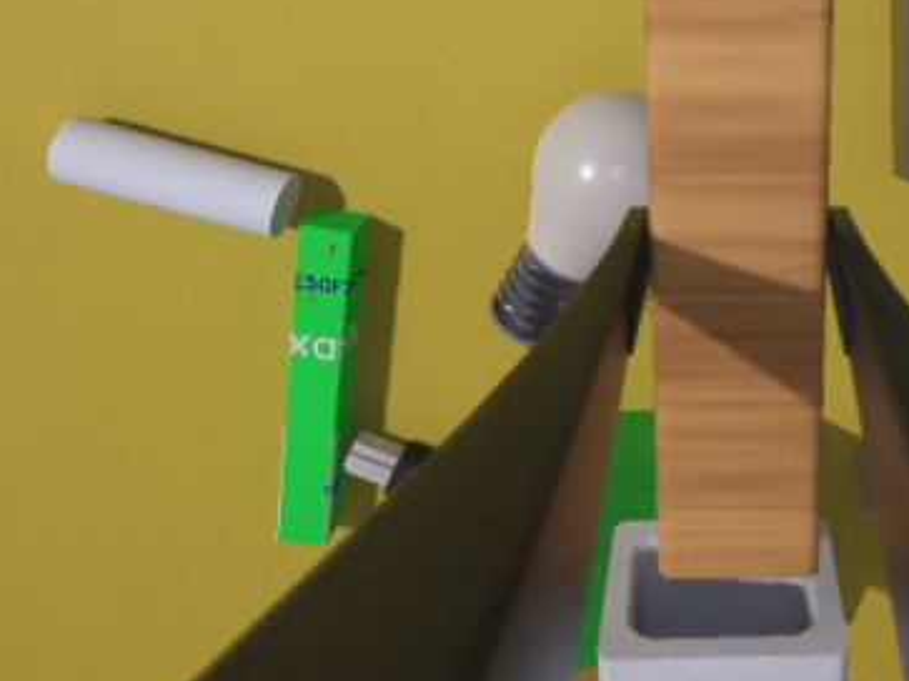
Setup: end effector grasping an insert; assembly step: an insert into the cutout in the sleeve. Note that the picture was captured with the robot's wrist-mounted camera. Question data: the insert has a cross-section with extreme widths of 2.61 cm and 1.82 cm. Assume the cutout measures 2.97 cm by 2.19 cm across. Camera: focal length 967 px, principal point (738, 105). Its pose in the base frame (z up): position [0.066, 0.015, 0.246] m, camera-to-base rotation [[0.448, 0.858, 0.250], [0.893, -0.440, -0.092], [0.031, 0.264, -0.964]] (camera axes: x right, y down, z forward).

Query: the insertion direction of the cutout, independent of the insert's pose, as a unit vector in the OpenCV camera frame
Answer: [0.00, 0.96, 0.26]

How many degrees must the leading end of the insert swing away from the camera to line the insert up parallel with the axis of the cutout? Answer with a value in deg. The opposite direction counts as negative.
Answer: 0.0

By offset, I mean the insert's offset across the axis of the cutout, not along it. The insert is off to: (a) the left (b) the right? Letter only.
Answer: b

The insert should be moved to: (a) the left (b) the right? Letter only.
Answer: a

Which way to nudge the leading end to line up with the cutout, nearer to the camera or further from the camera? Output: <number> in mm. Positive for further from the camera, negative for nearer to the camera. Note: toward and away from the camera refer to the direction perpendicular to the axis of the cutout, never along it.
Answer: -0.3

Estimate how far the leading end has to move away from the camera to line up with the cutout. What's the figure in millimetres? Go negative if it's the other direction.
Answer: -0.3

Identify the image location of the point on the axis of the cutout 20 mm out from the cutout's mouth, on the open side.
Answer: (721, 481)

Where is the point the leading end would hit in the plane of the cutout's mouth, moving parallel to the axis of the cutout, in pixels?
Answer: (738, 580)

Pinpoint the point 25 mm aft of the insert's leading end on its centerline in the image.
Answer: (738, 410)

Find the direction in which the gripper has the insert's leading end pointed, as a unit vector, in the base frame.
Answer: [0.89, -0.45, 0.00]

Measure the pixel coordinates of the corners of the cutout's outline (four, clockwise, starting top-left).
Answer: (639, 539), (802, 535), (815, 630), (629, 634)

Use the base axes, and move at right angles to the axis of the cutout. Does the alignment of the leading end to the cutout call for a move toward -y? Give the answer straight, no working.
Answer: yes

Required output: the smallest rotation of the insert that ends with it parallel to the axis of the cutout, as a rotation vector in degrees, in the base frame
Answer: [0, 0, 0]

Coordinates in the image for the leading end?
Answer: (738, 540)

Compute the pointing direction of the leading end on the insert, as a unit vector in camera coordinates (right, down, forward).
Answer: [0.00, 0.96, 0.26]

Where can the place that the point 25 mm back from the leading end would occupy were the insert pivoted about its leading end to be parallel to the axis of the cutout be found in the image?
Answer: (738, 410)

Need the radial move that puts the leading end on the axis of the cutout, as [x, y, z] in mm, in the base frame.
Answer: [-1.3, -2.5, 0.3]

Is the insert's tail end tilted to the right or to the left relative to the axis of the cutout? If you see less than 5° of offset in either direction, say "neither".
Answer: neither

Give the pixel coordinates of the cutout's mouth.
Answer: (722, 582)

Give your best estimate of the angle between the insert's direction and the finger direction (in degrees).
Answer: 90.1
